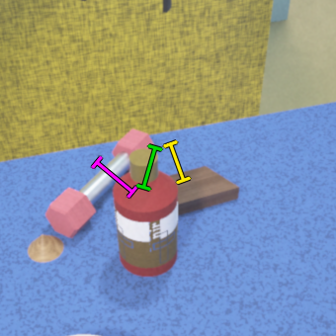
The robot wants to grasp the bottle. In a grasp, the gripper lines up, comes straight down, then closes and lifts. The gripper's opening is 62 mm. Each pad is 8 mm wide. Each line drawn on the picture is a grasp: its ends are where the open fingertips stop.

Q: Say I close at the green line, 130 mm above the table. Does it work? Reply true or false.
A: true
